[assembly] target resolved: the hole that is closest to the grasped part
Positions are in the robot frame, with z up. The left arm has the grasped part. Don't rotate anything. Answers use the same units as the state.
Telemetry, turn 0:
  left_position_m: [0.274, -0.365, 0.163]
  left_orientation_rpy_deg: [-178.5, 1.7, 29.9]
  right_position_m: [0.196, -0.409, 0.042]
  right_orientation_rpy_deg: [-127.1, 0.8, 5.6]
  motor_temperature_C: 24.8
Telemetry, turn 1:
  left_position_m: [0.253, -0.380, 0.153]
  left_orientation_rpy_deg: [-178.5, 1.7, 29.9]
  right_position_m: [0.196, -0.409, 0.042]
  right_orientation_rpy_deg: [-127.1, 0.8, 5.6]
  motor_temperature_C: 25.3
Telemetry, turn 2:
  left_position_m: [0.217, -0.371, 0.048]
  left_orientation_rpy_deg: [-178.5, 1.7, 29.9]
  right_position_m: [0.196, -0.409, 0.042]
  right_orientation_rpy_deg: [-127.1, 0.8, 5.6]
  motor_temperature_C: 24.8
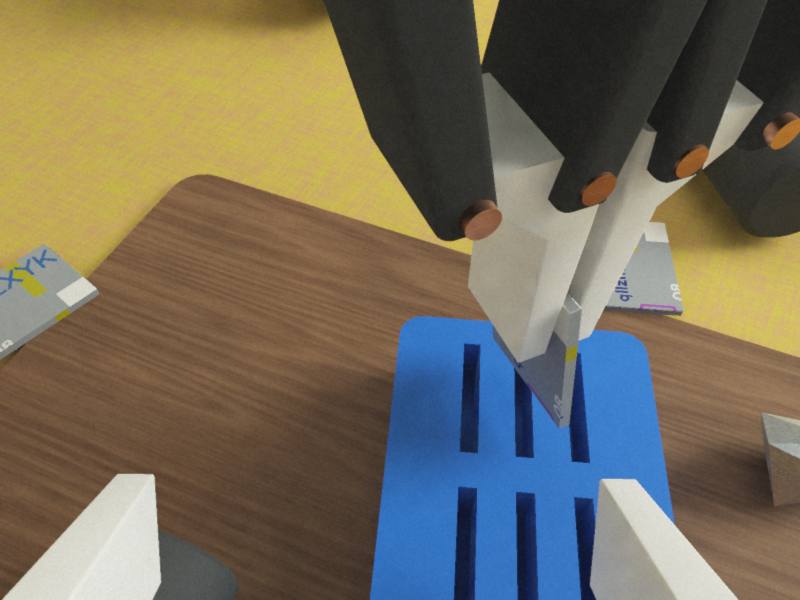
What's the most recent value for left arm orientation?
[-178.5, 1.7, 29.9]
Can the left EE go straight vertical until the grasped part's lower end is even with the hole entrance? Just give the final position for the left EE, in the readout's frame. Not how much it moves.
[0.217, -0.371, 0.040]
